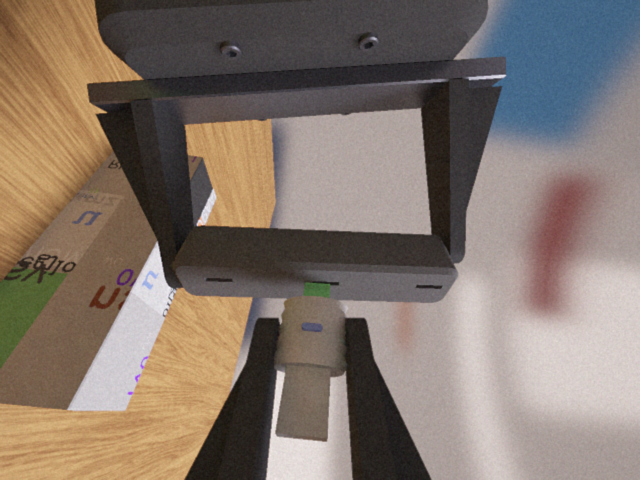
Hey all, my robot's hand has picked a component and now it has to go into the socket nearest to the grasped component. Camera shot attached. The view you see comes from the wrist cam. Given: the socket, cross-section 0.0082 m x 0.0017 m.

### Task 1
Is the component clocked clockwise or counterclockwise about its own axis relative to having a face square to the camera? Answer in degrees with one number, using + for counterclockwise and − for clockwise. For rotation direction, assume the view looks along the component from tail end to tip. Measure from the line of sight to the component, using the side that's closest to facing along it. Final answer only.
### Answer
3
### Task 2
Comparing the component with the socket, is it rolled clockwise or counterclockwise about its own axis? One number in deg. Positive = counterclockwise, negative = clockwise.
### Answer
3
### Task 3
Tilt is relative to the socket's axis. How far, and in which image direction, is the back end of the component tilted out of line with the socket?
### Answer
5° to the left
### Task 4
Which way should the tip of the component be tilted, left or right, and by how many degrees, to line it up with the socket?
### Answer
Left, 5 degrees
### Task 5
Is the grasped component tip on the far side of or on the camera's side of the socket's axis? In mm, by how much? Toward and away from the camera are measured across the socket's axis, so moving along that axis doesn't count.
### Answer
0 mm
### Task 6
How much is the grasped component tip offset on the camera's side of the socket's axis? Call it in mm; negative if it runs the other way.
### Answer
0
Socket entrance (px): (325, 283)
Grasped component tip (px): (317, 284)
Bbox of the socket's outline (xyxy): [312, 281, 339, 285]
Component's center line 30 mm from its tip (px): (305, 397)
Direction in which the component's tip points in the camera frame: [0.08, -0.70, 0.71]
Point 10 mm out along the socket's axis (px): (326, 312)
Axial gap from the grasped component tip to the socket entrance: 0 mm
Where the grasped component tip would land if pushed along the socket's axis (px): (317, 283)
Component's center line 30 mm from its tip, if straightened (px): (317, 397)
